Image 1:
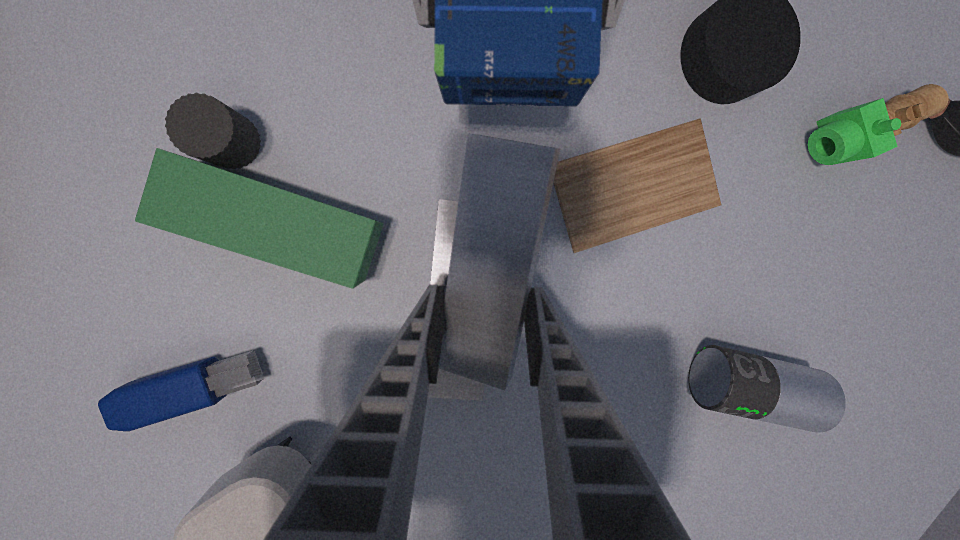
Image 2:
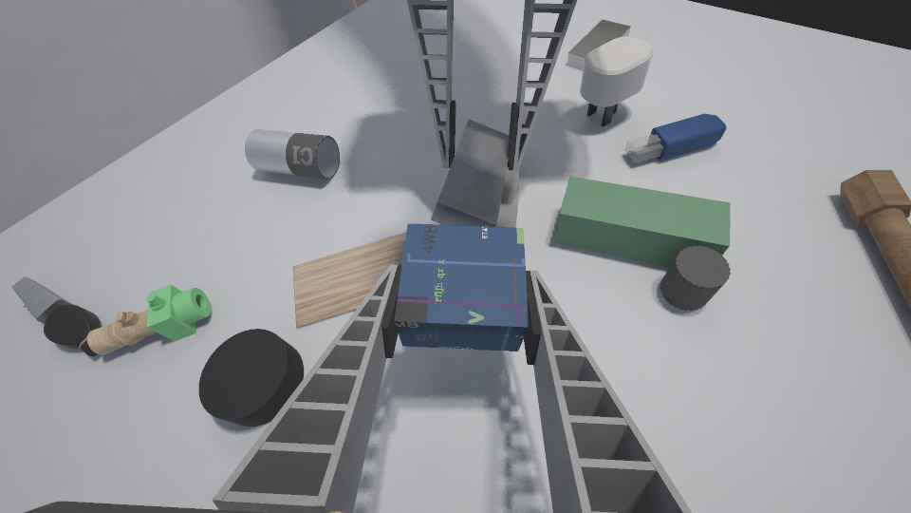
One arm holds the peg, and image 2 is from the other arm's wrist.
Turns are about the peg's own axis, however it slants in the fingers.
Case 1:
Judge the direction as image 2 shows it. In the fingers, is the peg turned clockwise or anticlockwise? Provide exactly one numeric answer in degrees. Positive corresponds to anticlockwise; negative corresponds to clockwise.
-18

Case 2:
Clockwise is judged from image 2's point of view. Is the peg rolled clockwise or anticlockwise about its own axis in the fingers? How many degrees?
clockwise, 18°

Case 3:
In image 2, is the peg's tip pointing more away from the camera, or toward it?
toward
